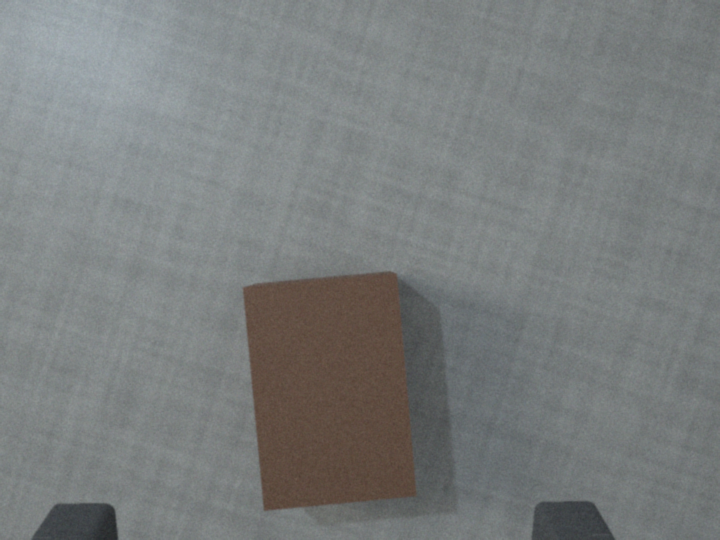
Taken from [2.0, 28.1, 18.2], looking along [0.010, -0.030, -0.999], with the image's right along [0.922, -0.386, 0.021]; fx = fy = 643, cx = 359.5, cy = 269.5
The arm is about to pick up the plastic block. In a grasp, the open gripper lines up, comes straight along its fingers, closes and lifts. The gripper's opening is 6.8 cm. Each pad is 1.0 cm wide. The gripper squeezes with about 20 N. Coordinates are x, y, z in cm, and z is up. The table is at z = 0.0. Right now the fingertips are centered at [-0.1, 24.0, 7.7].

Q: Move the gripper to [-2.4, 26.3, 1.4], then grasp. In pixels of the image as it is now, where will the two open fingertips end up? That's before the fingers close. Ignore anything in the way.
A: [86, 382] and [348, 382]

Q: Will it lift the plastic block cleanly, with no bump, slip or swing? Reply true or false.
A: false
